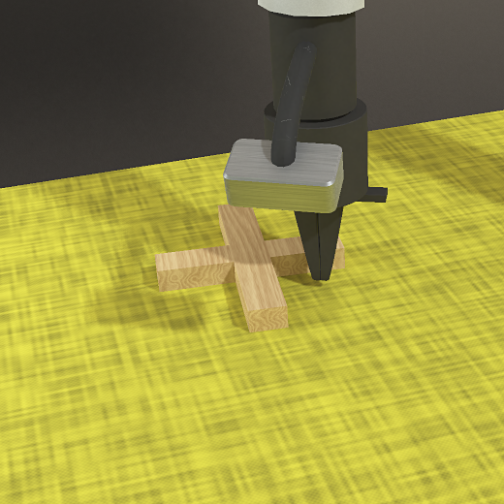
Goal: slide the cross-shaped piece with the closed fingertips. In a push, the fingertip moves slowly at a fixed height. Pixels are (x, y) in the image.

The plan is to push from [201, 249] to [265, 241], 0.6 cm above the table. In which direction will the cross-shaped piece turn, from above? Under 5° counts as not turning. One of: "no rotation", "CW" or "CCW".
CW
